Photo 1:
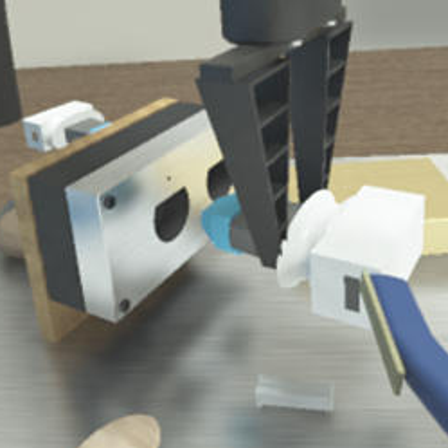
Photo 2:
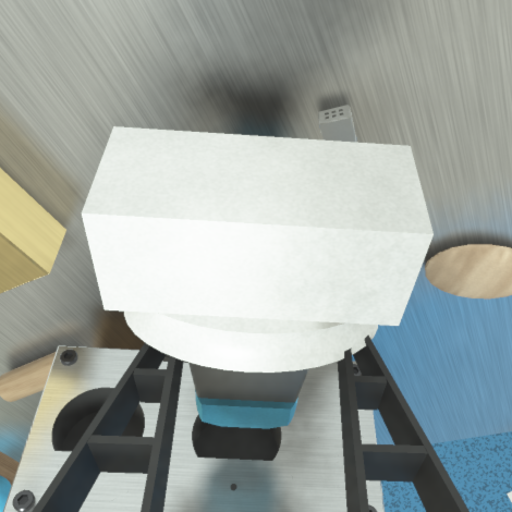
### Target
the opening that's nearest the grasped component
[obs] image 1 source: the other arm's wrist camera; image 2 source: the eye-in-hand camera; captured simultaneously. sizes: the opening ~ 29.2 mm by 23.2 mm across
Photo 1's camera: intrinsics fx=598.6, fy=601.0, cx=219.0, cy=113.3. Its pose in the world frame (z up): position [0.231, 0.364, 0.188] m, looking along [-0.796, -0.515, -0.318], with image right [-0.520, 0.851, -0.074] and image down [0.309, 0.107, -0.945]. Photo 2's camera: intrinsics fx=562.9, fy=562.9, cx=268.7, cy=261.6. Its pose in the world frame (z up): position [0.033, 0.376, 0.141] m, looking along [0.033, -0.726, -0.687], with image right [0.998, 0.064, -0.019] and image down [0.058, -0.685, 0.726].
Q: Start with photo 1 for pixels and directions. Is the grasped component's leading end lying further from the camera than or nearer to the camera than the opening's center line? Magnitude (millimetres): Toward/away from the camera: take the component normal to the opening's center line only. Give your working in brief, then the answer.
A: Photo 1: tip at [210, 214], opening at [172, 212]
Photo 2: tip at [245, 412], opening at [236, 433]
Let g be the gap along the axis, d the offset away from photo 1's camera, and s the offset downward in photo 1
s ≈ -2.9 mm
In photo 1 it looks 16.9 mm out along the axis: 0.83 g + 0.56 d = 16.9
In photo 2 it looks 2.2 mm across the axis (right is positive): -0.83 d + 0.56 s = 2.2
Solving: g = 23.5 mm, d = -4.6 mm
Answer: 4.6 mm nearer

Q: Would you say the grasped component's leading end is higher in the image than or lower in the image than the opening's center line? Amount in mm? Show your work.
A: Tip at [210, 214], opening at [172, 212]
Gap along the axis ≈ 23.4 mm
Pushed straight in, it lands at [168, 204]
Its miss has a component of 6.4 px toward the top of the picture
Scale that way ≈ 2.16 px/mm
Offset = 6.4 / 2.16 = 3.0 mm
Answer: 3.0 mm higher
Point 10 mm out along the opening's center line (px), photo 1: [189, 216]
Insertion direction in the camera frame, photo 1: [-0.85, -0.11, 0.51]
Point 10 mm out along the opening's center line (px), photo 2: [237, 418]
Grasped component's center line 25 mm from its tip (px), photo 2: [248, 364]
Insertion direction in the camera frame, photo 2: [-0.06, 0.68, 0.73]
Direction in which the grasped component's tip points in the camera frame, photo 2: [-0.06, 0.68, 0.73]
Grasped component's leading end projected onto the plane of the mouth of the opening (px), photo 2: [243, 448]
